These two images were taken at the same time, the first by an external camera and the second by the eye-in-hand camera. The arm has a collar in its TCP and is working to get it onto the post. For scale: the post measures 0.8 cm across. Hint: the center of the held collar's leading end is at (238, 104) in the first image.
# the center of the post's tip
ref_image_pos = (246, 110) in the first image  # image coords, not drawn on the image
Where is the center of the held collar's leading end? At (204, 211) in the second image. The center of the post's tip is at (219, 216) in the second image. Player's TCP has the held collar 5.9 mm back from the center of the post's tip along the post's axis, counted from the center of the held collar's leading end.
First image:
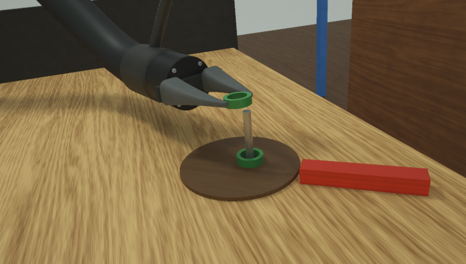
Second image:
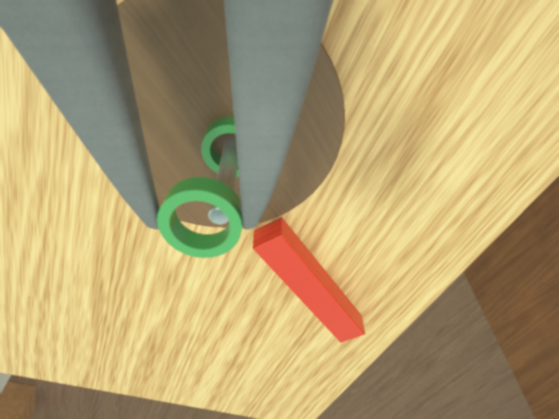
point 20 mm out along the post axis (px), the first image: (245, 91)
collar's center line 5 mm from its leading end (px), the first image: (237, 99)
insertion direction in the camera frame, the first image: [0.08, 0.91, 0.42]
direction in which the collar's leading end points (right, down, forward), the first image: [0.14, 0.92, 0.37]
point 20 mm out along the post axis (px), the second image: (211, 255)
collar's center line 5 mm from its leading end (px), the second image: (201, 219)
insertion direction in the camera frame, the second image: [0.00, -0.62, 0.78]
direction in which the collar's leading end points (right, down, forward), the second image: [0.01, -0.56, 0.83]
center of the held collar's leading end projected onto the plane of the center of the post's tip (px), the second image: (206, 200)
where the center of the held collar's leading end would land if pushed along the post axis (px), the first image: (238, 110)
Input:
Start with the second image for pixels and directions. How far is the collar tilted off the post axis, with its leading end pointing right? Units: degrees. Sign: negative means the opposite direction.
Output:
2
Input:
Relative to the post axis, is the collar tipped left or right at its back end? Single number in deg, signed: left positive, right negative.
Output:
2
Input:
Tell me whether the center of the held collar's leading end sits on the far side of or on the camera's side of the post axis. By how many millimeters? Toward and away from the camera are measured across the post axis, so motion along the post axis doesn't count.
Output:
6 mm to the camera's side
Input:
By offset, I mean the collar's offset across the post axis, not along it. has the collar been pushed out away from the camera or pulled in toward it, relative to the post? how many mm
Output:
pulled in toward the camera, 6 mm
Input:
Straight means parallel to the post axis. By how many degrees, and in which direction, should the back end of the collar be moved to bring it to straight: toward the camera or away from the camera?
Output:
4°, away from the camera
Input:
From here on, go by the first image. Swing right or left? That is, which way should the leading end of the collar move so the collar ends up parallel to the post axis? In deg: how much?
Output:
3 deg left
